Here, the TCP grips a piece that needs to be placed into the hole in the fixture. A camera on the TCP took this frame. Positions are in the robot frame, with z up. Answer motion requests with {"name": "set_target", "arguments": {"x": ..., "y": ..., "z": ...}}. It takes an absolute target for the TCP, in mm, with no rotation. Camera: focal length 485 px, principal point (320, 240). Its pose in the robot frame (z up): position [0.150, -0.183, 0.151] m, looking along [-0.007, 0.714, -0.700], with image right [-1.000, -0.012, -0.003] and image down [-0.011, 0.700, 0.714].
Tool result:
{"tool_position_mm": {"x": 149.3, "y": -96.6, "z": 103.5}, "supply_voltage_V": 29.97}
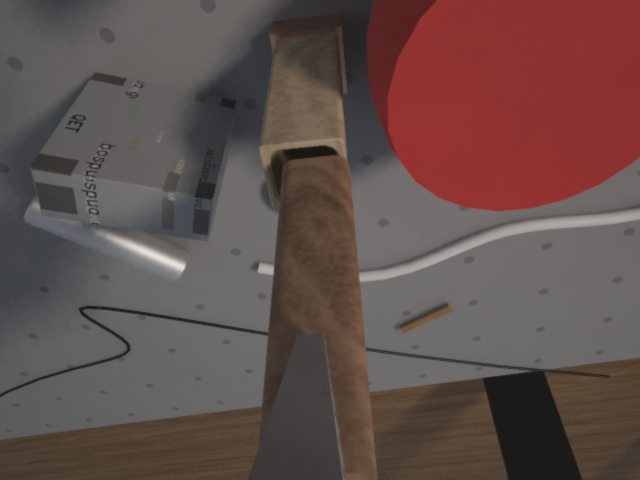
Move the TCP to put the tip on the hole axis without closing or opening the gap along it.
{"name": "set_target", "arguments": {"x": 152.9, "y": -96.2, "z": 103.5}}
